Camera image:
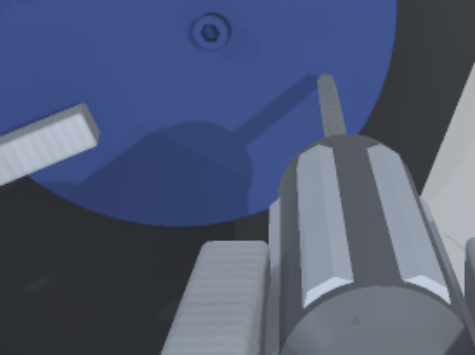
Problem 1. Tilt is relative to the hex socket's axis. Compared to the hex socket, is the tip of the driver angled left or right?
Left.

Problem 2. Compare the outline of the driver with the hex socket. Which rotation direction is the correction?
Counterclockwise

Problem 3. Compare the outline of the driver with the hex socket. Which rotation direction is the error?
Clockwise

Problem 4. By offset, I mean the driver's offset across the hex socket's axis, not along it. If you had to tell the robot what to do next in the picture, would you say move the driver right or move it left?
I'd say move it left.

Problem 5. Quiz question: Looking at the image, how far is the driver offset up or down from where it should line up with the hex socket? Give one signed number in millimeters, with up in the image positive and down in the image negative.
-10.3 mm
